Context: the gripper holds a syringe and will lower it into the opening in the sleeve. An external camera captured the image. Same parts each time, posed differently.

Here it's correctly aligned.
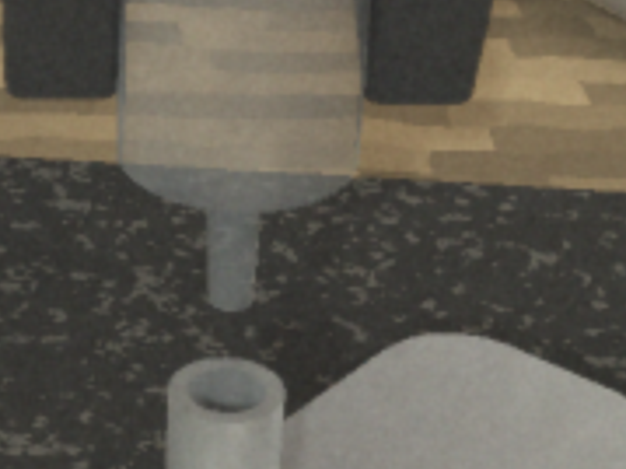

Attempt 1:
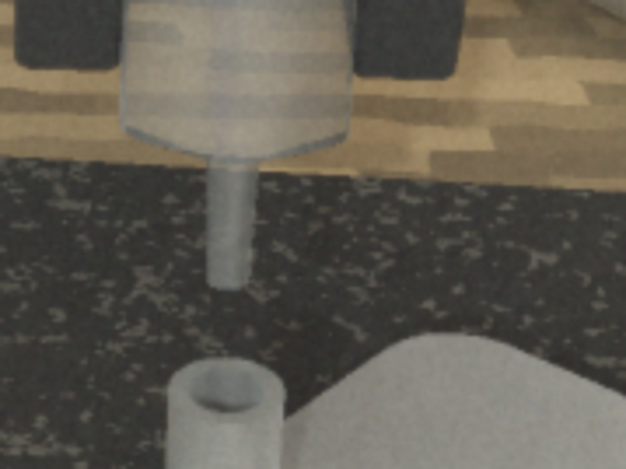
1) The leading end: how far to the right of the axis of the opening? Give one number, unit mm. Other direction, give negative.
0
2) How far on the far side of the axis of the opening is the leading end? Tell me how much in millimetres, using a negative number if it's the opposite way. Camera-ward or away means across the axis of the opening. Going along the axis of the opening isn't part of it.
6
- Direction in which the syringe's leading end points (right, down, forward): [-0.04, 0.96, 0.29]
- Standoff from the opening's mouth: 8 mm

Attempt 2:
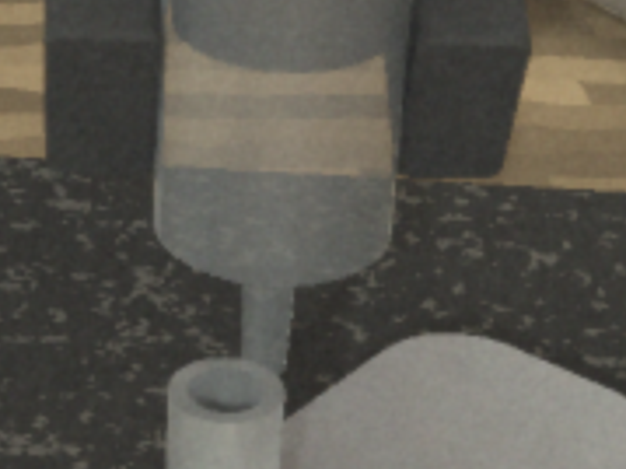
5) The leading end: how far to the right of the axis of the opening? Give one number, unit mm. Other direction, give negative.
3
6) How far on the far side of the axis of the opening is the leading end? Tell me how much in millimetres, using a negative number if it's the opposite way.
1
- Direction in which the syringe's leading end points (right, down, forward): [-0.04, 0.87, 0.50]
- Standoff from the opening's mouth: 3 mm

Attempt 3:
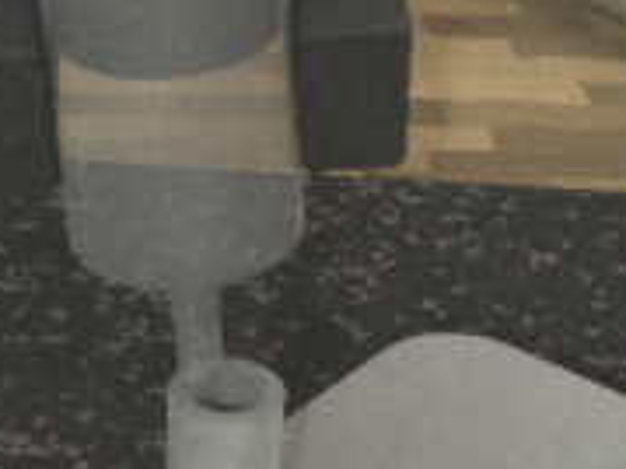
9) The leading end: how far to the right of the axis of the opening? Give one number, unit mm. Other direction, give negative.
-3
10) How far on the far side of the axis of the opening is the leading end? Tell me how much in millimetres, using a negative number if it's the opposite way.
2
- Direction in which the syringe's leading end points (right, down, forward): [0.07, 0.86, 0.50]
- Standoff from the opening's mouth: 1 mm

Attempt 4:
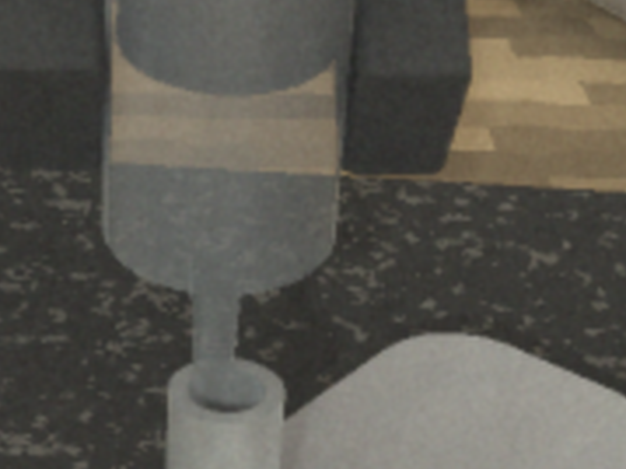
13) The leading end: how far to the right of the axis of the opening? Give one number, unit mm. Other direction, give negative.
-1
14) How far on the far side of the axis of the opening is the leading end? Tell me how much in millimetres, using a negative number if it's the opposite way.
5
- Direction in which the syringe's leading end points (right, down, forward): [-0.04, 0.82, 0.57]
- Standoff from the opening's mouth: 1 mm

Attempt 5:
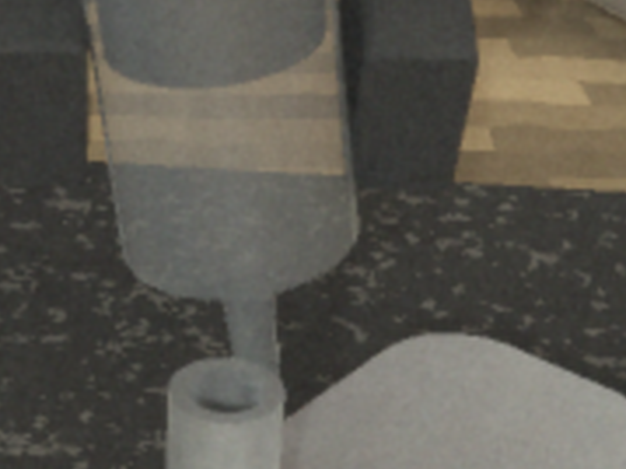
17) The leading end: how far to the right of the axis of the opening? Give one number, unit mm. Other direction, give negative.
3
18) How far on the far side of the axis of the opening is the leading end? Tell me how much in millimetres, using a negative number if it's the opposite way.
0
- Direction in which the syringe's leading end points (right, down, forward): [0.11, 0.86, 0.51]
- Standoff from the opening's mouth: 2 mm

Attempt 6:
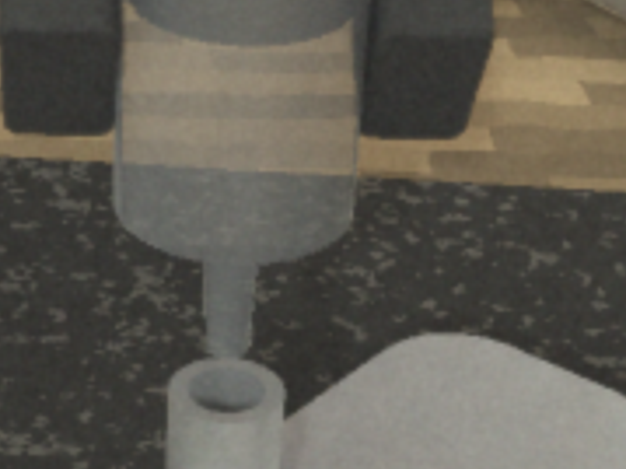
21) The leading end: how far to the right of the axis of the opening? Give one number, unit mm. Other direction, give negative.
0
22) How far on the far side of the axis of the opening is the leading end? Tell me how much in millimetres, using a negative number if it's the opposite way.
-1
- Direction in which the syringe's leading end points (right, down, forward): [-0.04, 0.87, 0.50]
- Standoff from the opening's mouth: 5 mm

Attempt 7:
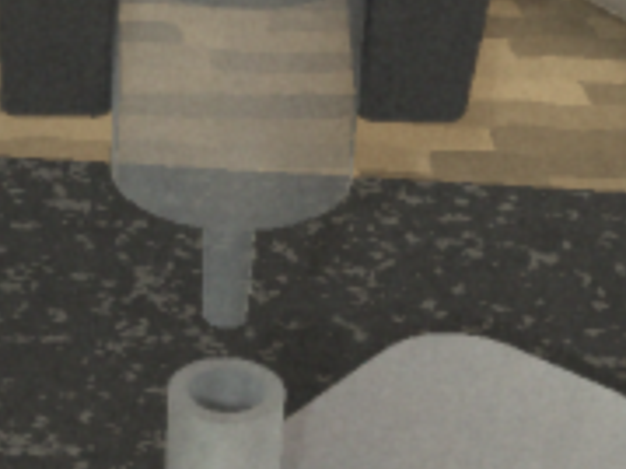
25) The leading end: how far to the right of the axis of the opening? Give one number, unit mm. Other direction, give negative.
0
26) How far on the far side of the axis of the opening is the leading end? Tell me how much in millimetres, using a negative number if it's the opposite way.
0
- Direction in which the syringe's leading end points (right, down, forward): [-0.04, 0.87, 0.50]
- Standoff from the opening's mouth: 8 mm
